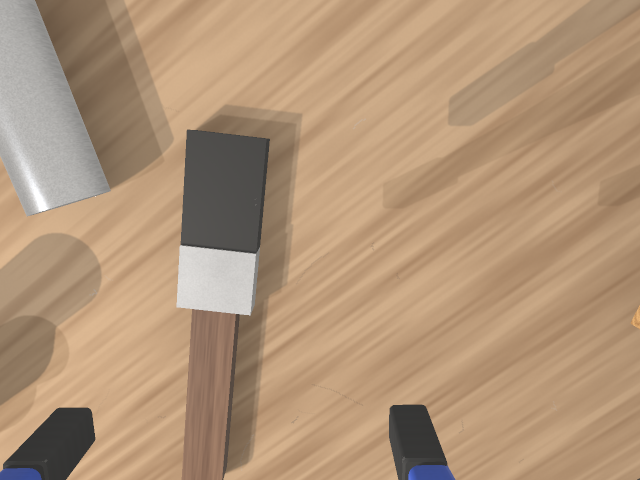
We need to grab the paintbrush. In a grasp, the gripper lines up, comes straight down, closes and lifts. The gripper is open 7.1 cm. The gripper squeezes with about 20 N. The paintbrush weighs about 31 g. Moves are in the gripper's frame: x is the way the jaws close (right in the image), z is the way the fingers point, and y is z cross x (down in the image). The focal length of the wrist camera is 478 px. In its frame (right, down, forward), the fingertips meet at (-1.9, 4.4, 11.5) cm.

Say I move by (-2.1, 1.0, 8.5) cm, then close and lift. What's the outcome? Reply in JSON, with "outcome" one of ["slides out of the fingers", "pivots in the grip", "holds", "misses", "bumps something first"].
{"outcome": "holds"}

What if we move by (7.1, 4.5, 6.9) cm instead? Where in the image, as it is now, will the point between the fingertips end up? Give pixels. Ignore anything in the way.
(452, 419)

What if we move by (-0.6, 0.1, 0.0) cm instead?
(217, 426)

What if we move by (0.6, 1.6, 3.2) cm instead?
(280, 409)
